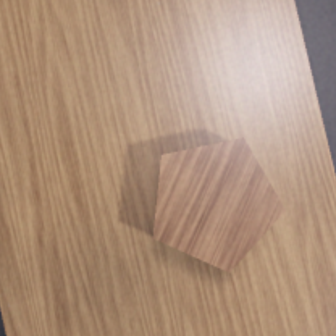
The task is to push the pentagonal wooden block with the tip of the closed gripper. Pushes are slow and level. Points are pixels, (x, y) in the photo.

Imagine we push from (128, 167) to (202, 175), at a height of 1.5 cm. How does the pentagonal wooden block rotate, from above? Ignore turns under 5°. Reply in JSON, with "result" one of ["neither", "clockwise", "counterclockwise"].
{"result": "clockwise"}

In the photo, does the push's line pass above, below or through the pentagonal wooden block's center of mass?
Above it

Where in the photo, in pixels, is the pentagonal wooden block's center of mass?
(214, 203)
